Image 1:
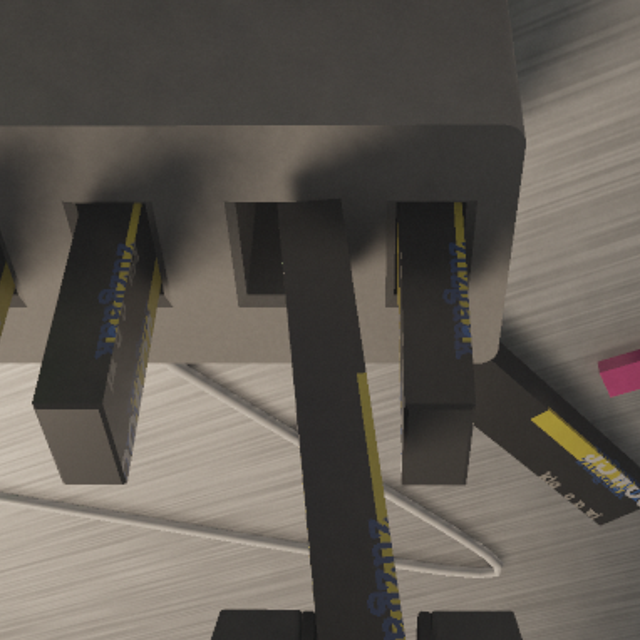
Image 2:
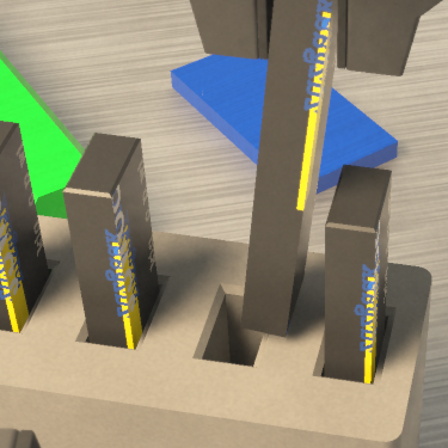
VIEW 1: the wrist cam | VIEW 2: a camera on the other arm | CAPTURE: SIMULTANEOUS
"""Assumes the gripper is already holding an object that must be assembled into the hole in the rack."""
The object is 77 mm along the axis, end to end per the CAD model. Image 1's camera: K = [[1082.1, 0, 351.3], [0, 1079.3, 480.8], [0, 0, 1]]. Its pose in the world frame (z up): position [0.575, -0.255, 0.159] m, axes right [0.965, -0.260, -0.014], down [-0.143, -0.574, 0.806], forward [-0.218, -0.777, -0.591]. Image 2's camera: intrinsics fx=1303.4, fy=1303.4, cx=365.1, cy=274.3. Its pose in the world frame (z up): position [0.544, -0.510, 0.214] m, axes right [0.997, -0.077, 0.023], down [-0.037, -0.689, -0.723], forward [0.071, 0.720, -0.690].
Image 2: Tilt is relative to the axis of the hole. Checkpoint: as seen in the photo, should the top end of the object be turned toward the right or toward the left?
left
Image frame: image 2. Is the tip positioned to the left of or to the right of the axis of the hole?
right
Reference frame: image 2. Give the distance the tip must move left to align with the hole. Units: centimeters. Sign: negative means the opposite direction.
0.62
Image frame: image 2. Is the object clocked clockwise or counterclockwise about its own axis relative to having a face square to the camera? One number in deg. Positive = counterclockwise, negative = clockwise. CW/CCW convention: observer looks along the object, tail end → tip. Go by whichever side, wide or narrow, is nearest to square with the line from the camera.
-7.7
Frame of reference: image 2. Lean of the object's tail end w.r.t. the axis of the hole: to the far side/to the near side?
near side
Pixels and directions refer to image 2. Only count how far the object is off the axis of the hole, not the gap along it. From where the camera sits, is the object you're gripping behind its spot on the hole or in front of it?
Behind
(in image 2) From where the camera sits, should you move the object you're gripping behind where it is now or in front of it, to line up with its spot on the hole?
In front
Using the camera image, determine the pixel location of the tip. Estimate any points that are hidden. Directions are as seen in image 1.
(311, 245)
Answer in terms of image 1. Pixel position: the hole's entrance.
(274, 257)
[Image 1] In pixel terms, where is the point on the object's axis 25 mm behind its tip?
(328, 387)
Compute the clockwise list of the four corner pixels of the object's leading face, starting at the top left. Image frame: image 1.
(281, 203), (336, 199), (339, 283), (288, 287)
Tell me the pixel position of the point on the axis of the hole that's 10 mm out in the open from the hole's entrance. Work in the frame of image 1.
(269, 309)
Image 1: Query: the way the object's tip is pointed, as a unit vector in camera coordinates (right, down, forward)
[-0.10, -0.80, 0.59]
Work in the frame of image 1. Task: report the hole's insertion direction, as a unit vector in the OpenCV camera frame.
[0.01, -0.81, 0.59]
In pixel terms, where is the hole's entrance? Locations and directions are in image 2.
(238, 324)
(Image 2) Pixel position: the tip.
(272, 303)
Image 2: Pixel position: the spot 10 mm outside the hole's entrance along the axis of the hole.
(236, 283)
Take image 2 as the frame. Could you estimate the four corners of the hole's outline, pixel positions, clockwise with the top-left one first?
(225, 288), (274, 295), (253, 361), (201, 354)
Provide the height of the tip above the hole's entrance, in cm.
0.22
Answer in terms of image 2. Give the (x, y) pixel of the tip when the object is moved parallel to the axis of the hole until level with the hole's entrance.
(273, 312)
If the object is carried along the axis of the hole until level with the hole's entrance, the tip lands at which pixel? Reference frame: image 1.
(312, 234)
